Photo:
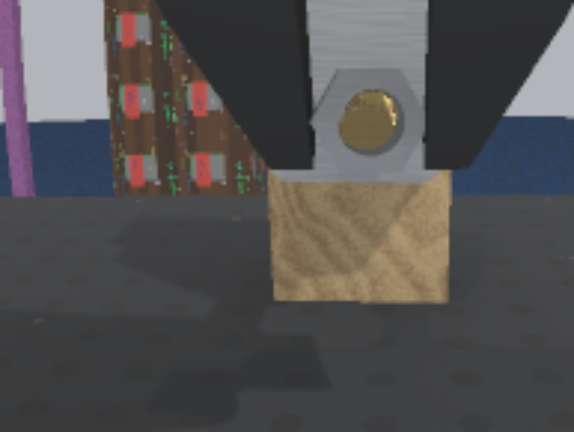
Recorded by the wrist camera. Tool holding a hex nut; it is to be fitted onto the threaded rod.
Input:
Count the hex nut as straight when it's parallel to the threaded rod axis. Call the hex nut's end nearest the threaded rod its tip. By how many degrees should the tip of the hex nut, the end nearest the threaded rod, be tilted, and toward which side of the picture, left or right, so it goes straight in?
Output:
8° to the right
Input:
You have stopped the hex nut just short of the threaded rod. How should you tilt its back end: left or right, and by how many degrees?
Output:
Left, 8°
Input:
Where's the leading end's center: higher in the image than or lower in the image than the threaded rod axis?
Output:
higher
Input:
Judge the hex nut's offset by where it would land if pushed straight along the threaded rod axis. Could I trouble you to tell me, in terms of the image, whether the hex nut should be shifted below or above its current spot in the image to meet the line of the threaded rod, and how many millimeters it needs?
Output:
Below, 3.5 mm
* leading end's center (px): (365, 117)
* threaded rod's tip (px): (367, 133)
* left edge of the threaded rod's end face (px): (338, 133)
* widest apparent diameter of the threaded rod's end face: 57 px
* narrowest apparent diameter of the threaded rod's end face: 56 px
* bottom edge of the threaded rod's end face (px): (367, 161)
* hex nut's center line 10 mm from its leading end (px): (370, 121)
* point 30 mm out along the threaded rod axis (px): (357, 167)
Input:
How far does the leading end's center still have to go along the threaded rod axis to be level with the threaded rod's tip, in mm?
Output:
Can't tell exactly when looking along the axis: about 0 to 15 mm. A look from the side would settle it.
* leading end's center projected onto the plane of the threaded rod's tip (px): (366, 115)
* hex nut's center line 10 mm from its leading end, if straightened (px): (362, 126)
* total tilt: 9°
